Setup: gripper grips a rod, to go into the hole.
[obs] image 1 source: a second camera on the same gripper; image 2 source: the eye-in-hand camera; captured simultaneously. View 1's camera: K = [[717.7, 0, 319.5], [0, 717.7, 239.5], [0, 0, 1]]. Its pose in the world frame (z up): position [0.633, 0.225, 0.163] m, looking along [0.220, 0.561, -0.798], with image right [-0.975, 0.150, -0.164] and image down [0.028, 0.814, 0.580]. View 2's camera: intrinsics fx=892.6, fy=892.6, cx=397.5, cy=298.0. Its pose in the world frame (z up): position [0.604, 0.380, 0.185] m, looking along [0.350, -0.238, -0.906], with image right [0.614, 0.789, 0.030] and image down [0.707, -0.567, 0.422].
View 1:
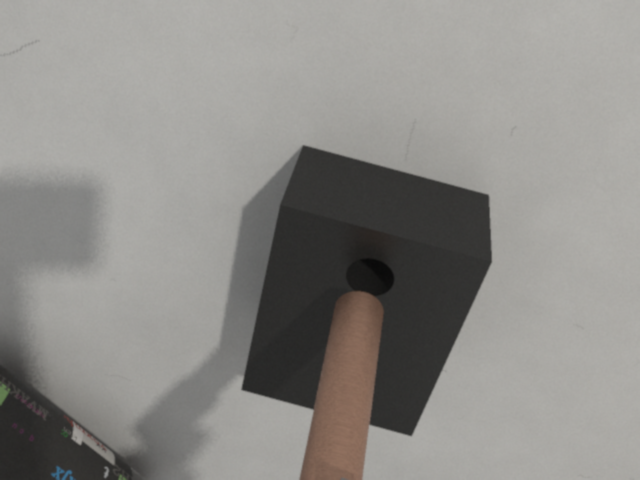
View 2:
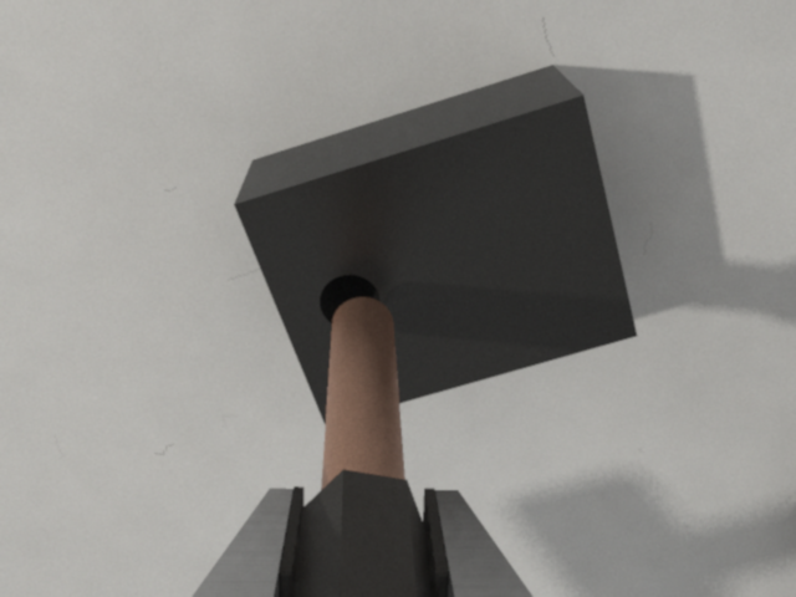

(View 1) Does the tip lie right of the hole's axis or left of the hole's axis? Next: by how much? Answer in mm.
Left, 1.2 mm

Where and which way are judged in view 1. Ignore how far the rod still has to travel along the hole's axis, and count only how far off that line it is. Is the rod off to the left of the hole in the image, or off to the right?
It's off to the left.

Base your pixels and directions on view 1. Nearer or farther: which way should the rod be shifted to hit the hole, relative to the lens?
Nearer

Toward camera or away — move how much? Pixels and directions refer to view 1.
2.3 mm toward the camera.

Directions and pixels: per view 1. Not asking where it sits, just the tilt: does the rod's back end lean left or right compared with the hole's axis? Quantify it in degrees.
Right, 1°

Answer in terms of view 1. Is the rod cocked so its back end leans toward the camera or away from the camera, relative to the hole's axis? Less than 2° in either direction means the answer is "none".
none
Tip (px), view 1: [359, 309]
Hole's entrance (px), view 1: [370, 277]
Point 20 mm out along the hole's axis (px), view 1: [360, 334]
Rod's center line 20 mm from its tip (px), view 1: [348, 373]
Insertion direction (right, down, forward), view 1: [0.16, -0.58, 0.80]
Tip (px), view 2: [362, 325]
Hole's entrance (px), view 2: [349, 302]
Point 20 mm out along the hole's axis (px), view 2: [347, 351]
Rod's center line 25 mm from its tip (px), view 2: [363, 394]
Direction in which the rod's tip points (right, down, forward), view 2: [-0.04, -0.41, 0.91]
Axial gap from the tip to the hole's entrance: 9.5 mm
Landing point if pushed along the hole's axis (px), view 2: [363, 303]
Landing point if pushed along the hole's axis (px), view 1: [363, 284]
